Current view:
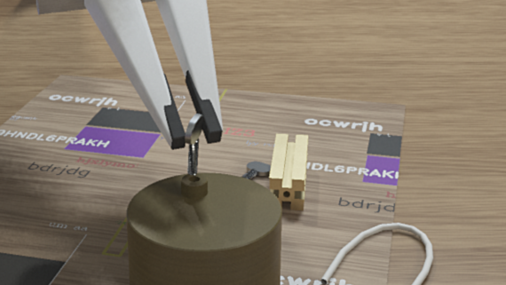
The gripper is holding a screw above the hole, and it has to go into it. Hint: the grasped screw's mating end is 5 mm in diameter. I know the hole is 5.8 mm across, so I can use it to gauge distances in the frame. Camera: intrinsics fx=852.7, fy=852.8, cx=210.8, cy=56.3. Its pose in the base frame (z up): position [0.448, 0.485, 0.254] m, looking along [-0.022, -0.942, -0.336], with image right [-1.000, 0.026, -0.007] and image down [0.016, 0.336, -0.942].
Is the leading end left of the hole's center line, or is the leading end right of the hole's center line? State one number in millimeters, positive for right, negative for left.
-0.9
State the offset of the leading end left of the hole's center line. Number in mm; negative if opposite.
0.9
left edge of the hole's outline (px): (188, 179)
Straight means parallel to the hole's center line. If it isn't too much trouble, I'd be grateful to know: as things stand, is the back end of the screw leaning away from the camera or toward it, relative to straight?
Toward
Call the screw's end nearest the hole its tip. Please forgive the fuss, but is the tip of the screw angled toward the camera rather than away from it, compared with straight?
No
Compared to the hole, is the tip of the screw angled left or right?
Left.
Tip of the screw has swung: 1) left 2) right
1
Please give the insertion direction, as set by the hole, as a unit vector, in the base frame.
[0.00, 0.00, -1.00]
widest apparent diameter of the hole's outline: 12 px
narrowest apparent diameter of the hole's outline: 6 px
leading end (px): (192, 172)
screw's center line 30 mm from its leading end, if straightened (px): (191, 115)
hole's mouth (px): (194, 179)
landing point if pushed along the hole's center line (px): (192, 179)
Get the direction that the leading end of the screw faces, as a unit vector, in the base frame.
[0.06, -0.17, -0.98]
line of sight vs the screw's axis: 53°
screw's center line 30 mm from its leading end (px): (195, 121)
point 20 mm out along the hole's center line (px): (193, 141)
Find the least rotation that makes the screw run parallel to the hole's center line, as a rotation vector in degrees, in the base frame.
[10, 3, 0]
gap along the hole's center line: 4.0 mm
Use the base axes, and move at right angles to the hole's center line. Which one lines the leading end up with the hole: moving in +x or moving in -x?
-x
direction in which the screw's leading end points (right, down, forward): [-0.06, 0.87, 0.49]
